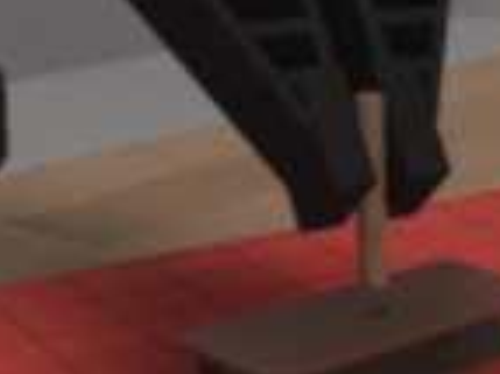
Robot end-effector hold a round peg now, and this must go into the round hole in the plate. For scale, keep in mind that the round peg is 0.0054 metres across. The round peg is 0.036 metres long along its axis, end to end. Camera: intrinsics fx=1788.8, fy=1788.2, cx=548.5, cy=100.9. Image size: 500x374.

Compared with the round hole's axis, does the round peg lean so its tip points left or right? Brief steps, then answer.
Tip at [373, 286]
30 mm back along its center line: [368, 127]
If it were straight, that would be at [363, 130]
The difference has a component of 5.2 px right
At about 5.43 px/mm, that's 5.2 / 5.43 = 1.0 mm
Its tail end leans asin(1.0 / 30) = 2° that way, so its tip points left
Final answer: Left
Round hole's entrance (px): [373, 311]
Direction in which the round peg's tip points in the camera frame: [0.02, 0.99, 0.12]
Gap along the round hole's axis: 5.1 mm
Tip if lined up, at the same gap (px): [371, 285]
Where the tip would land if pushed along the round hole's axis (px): [374, 312]
